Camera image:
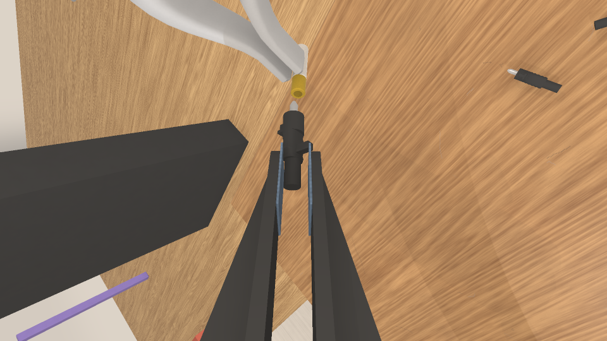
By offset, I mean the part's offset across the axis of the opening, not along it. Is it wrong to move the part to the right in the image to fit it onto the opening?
No

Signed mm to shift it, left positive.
-1.5 mm

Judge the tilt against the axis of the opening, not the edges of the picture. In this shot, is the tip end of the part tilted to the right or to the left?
It's tilted to the left.

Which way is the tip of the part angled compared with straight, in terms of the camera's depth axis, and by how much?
Toward the camera, 4°
